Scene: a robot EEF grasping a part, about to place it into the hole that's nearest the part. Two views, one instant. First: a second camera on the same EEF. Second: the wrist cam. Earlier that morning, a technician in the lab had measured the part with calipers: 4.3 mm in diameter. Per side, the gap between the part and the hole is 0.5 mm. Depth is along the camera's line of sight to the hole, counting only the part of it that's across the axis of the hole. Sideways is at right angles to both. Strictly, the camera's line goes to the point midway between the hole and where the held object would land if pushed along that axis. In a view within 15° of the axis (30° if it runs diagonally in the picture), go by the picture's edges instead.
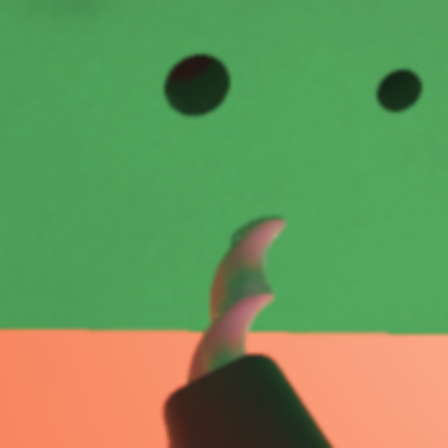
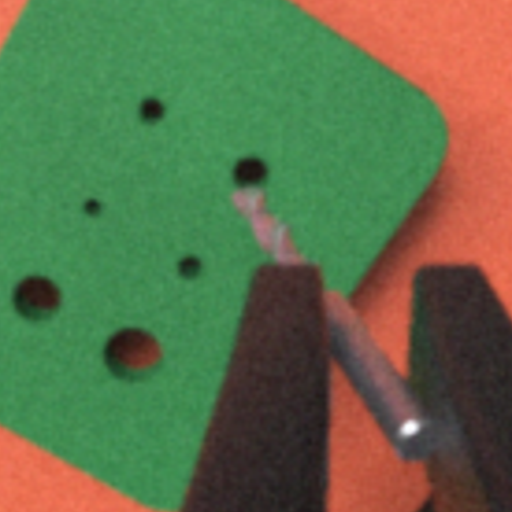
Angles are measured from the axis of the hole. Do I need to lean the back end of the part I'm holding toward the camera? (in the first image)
No.

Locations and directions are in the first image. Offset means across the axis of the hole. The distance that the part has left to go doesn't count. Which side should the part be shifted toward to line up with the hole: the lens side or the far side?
the lens side

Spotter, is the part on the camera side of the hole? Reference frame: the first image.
No

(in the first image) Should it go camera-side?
Yes.

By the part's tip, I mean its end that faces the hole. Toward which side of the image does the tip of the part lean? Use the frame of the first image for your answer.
Right
